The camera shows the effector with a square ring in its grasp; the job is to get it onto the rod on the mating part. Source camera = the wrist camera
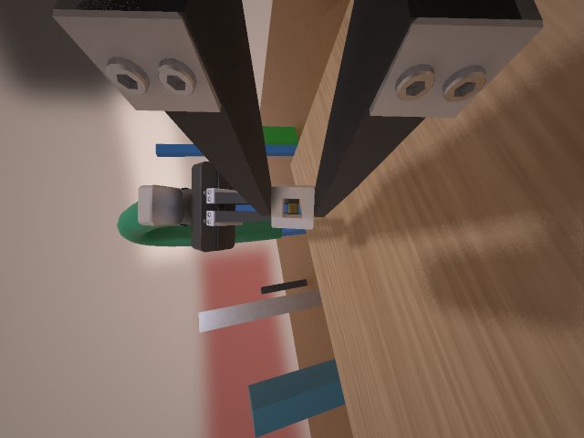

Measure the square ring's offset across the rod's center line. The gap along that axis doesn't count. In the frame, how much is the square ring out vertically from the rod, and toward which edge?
2 mm, toward the top edge
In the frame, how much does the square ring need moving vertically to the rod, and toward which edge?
2 mm, toward the bottom edge
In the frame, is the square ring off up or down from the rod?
up
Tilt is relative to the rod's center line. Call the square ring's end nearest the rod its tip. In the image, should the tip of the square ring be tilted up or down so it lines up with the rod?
down
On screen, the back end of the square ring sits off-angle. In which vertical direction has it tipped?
Down
